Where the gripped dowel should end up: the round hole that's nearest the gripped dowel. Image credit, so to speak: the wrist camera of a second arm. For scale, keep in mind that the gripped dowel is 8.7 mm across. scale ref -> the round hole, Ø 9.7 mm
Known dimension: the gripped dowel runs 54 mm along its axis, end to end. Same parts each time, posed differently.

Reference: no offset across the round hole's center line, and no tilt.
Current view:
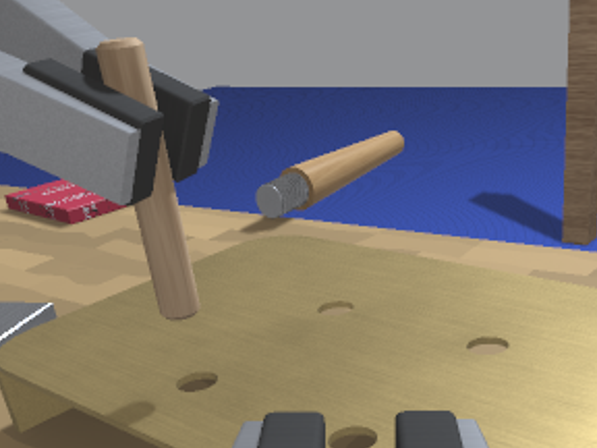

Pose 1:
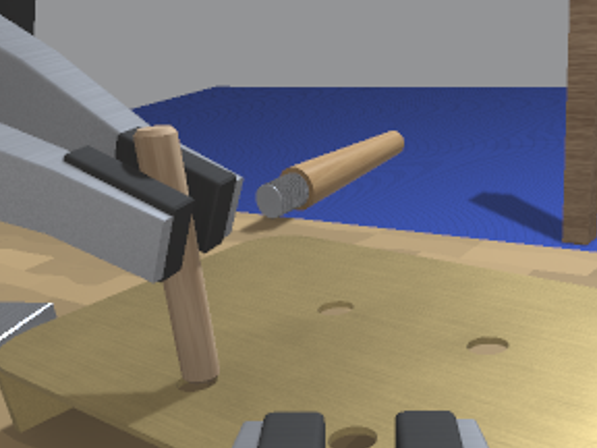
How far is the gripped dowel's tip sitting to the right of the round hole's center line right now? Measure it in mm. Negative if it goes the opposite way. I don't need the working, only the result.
+1
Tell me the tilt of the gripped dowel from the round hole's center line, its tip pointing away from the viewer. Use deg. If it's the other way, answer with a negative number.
-3
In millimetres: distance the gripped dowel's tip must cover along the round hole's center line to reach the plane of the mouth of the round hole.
0 mm
